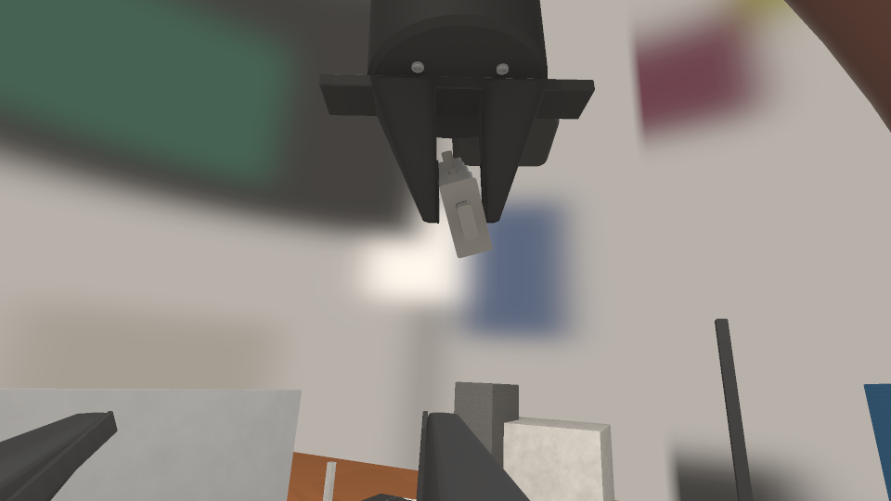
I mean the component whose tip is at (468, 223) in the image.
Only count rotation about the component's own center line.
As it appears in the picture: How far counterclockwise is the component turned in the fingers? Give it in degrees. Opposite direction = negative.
15
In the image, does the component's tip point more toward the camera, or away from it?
Toward
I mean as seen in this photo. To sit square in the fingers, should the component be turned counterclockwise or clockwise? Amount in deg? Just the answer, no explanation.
Clockwise, 15°
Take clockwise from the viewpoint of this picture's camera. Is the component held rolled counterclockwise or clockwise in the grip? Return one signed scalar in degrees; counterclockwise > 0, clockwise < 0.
15
